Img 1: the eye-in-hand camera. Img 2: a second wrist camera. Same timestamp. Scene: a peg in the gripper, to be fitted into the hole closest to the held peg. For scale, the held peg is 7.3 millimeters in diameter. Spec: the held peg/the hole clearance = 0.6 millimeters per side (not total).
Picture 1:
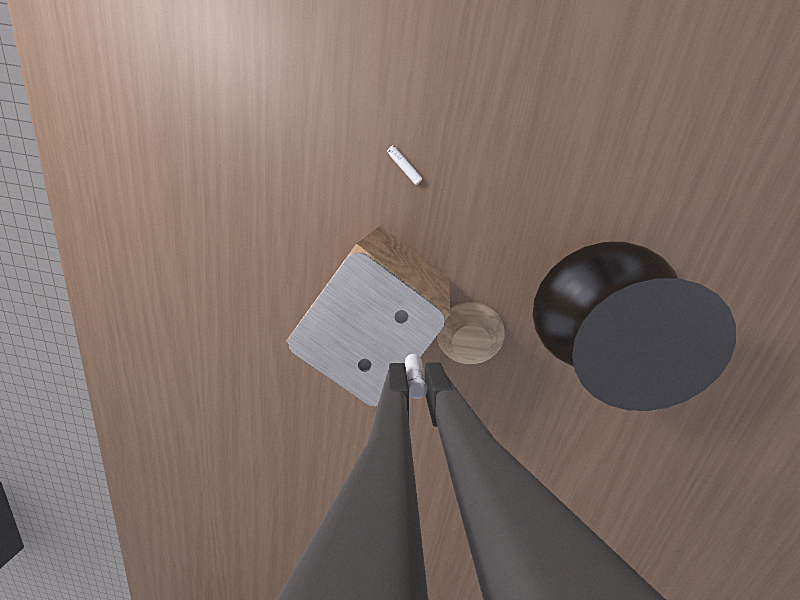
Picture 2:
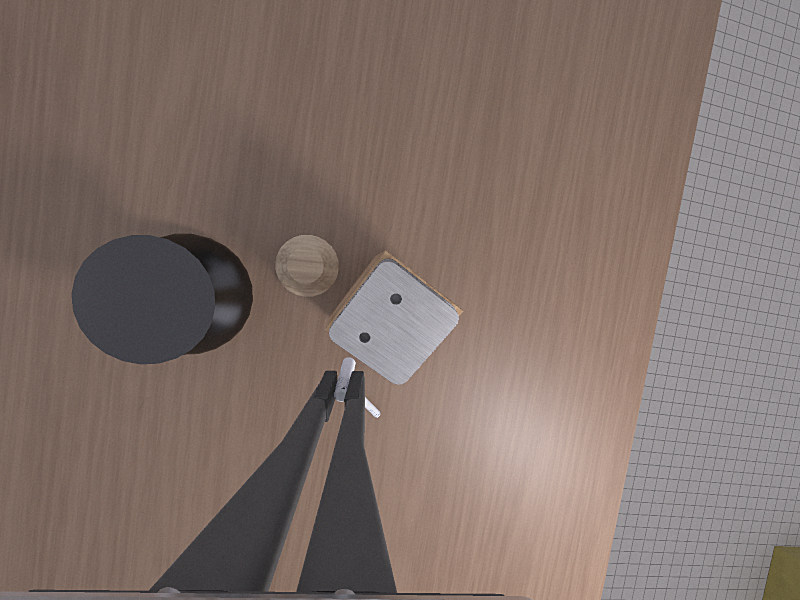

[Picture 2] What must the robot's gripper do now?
Shift the peg 5.4 mm to the right and 7.5 mm away from the viewer. Then push it straight in.
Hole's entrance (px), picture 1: (401, 316)
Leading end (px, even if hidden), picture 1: (413, 361)
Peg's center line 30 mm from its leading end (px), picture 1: (416, 385)
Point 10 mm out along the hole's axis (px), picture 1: (402, 320)
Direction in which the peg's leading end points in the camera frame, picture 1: [0.00, -0.11, 0.99]
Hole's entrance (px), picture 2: (364, 337)
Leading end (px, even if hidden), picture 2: (349, 362)
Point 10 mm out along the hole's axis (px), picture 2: (363, 342)
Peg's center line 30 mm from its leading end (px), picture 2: (342, 391)
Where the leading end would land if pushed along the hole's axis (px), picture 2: (360, 326)
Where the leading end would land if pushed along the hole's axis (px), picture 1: (406, 330)
